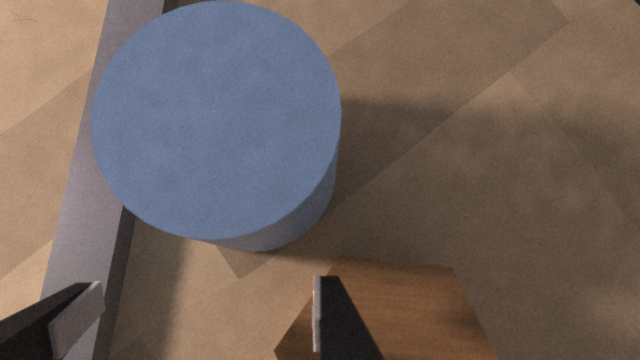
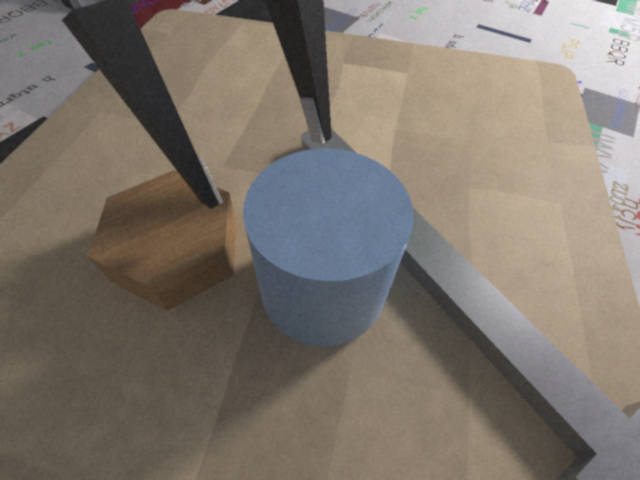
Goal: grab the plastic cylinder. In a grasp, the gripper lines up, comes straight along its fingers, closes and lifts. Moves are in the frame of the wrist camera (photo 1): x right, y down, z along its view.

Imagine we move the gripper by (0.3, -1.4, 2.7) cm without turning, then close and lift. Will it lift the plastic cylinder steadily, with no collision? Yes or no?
No
